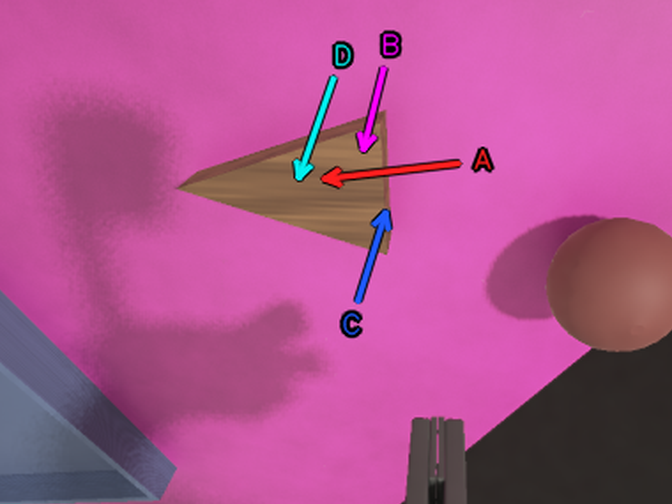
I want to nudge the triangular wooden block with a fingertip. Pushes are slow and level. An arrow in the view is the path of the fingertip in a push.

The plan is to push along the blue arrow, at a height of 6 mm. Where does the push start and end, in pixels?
From [358, 300] to [385, 212]

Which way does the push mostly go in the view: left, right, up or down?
up

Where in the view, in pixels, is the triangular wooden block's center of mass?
[319, 184]

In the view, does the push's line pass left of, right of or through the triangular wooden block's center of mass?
Right of it

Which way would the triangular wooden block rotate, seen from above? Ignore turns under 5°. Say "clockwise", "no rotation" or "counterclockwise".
counterclockwise
